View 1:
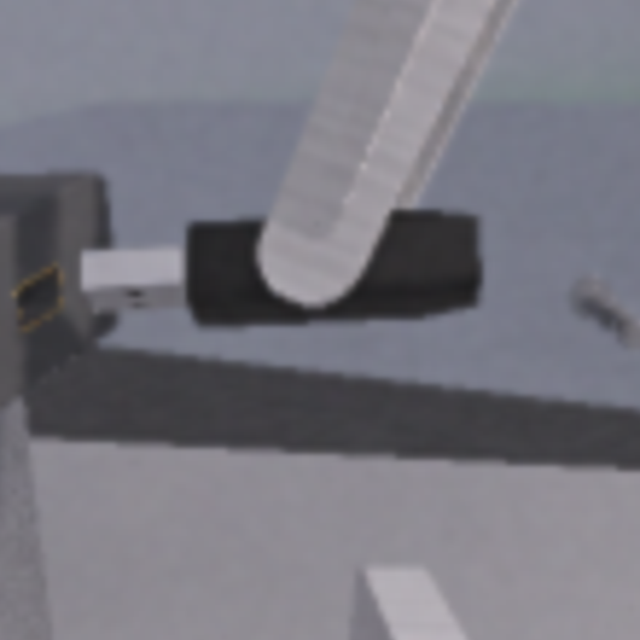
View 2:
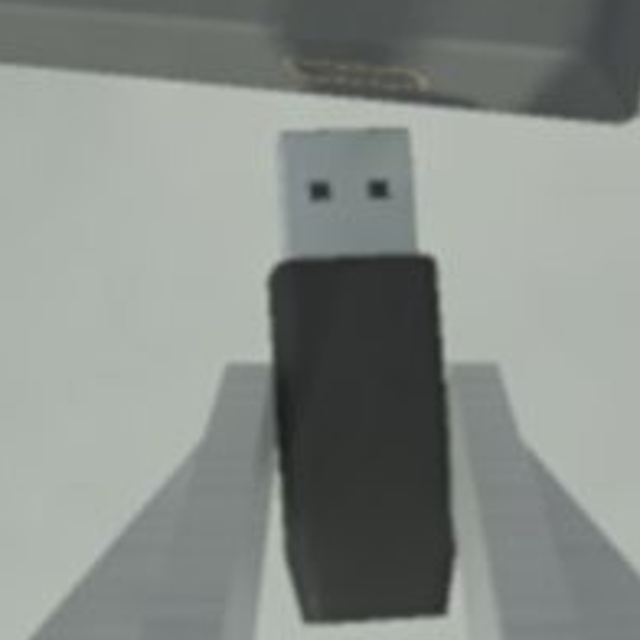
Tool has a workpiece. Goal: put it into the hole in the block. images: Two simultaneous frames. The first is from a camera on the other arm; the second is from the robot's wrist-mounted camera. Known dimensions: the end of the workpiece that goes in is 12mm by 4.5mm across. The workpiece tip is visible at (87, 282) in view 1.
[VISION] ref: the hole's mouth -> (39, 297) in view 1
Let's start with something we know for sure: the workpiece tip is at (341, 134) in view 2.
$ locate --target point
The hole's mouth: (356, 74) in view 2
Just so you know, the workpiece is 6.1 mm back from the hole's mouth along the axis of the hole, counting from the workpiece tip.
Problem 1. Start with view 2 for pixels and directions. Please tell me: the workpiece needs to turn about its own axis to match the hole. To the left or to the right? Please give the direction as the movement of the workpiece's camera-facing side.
Left
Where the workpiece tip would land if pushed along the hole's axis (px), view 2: (354, 69)
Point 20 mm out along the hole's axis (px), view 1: (202, 293)
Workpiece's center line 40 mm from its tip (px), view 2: (371, 574)
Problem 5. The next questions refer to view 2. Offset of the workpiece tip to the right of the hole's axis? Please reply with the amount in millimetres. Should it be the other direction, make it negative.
-0.3
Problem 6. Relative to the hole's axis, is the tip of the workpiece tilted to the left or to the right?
Left
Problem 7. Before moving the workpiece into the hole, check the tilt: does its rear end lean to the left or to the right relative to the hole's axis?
Right
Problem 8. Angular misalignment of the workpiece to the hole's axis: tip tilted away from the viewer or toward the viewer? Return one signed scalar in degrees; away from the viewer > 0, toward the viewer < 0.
3
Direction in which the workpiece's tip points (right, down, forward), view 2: [-0.06, -0.99, 0.09]
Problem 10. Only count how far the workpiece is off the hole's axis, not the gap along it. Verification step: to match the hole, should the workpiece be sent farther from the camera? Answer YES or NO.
YES
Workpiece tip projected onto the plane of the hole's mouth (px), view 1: (39, 284)
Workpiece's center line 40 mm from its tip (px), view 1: (442, 264)
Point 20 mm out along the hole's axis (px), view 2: (316, 286)
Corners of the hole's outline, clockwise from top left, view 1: (16, 290), (57, 266), (61, 305), (21, 330)
